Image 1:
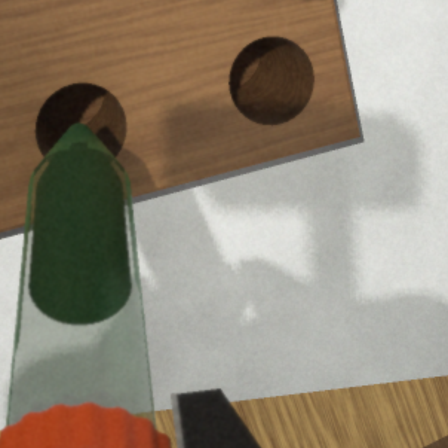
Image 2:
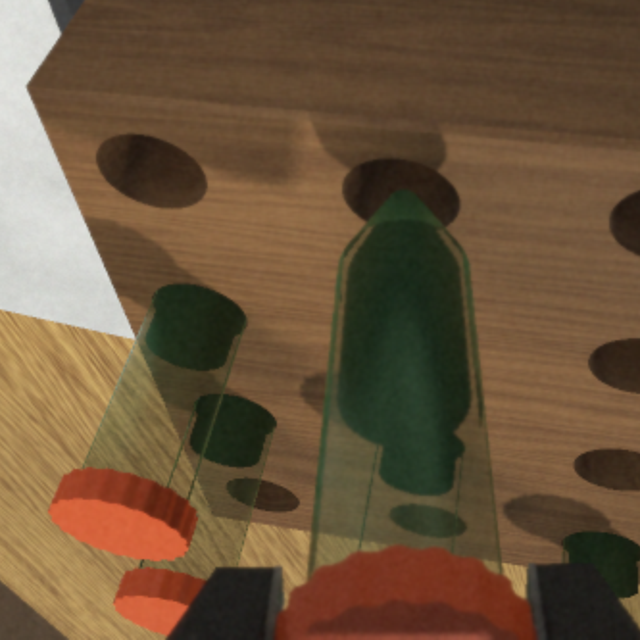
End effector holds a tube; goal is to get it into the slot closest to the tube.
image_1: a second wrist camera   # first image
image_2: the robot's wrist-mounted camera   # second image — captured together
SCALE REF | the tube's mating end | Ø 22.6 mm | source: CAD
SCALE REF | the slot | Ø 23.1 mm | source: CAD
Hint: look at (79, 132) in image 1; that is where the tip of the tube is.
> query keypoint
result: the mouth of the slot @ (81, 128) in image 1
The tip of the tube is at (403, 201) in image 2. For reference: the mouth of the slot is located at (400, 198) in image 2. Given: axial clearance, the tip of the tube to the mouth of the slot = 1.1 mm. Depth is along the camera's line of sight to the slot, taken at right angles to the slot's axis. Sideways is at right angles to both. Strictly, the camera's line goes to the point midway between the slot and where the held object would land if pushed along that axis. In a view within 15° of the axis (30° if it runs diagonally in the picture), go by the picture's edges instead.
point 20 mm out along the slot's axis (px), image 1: (92, 156)
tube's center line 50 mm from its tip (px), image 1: (80, 305)
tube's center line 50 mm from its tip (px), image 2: (404, 423)
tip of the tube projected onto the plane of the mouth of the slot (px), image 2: (404, 196)
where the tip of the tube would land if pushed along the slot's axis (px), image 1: (78, 131)
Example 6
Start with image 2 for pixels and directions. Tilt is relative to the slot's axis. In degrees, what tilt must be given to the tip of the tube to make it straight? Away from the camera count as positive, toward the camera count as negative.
-19°
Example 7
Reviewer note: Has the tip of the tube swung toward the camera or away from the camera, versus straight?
The tip has swung 19° away from the camera.
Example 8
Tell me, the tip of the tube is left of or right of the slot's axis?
right
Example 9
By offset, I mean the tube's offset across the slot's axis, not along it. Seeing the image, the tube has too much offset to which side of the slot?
The right
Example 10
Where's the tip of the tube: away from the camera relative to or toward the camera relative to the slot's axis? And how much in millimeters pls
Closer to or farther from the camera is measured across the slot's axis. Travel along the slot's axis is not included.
toward, 0.6 mm
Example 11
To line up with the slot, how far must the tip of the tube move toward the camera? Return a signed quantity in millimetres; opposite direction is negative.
-0.6
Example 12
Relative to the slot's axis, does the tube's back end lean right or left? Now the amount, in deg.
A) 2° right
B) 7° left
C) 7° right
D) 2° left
C
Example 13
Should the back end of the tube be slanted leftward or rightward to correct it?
It should be slanted leftward.
